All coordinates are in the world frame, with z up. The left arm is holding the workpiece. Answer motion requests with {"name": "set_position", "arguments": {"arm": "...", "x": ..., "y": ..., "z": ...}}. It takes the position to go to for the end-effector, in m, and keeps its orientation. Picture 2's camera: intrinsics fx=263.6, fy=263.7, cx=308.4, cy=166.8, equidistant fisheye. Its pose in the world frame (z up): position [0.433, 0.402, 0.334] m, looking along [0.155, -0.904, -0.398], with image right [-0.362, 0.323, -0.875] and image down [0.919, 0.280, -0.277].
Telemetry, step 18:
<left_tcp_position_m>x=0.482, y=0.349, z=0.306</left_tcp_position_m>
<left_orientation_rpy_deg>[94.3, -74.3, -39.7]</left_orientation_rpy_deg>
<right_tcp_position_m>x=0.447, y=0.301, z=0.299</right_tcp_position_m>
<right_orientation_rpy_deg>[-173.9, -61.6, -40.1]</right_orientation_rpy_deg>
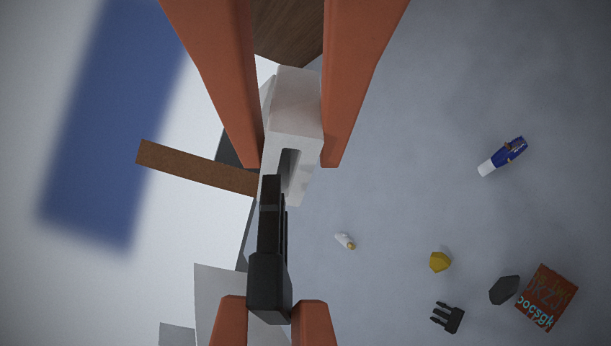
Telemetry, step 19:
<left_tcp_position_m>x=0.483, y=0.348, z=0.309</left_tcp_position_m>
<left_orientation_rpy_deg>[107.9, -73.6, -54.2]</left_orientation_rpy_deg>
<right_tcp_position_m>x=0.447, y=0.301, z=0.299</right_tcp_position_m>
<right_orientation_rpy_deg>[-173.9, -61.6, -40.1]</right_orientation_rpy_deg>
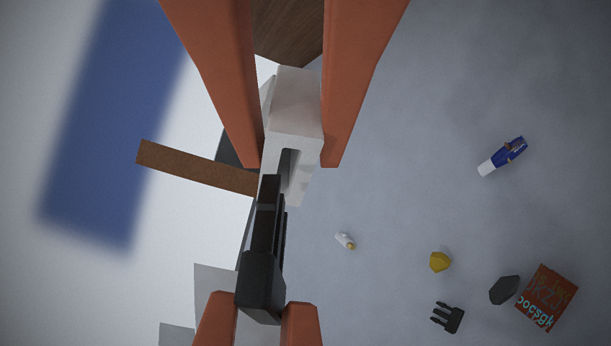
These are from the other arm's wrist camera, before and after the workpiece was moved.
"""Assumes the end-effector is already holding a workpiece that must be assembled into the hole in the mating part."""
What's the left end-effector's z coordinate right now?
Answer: 0.309 m
